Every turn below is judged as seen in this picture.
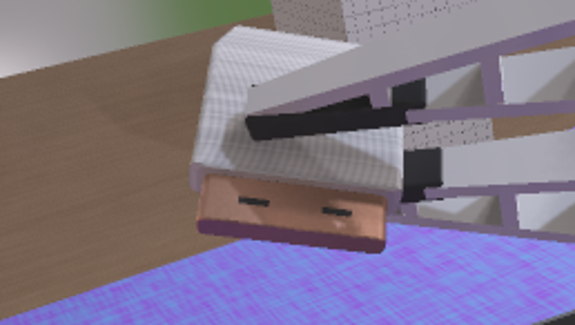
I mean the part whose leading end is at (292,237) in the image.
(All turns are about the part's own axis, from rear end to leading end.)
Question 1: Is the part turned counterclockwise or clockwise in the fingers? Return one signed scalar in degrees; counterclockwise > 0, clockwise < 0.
-20.0

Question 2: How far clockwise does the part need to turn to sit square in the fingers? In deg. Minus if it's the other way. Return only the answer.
-20.0
